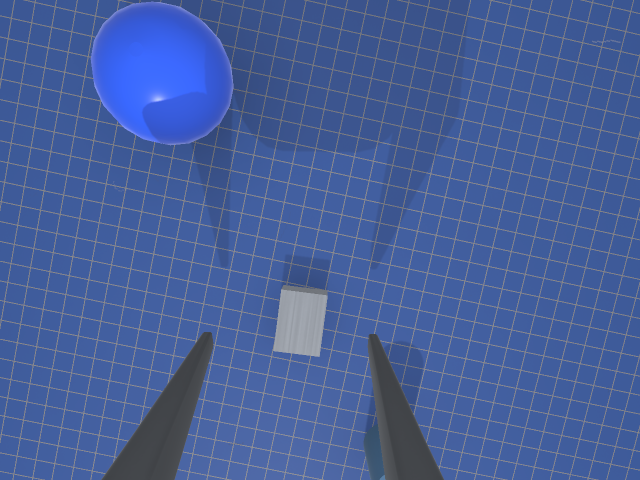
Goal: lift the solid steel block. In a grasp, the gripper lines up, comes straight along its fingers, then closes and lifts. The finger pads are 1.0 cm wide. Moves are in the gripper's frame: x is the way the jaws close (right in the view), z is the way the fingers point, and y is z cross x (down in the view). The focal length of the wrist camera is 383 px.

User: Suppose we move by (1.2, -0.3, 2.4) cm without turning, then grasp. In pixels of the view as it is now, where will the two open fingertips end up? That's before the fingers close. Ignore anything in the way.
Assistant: (248, 299) and (387, 301)

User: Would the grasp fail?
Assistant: No.

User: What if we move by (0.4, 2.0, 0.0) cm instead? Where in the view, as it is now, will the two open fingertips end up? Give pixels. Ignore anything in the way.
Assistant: (227, 372) and (374, 373)

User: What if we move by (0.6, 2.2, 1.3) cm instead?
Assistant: (236, 354) and (373, 356)

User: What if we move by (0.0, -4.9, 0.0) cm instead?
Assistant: (197, 238) and (378, 240)

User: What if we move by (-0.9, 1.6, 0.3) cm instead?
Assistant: (197, 360) and (344, 361)
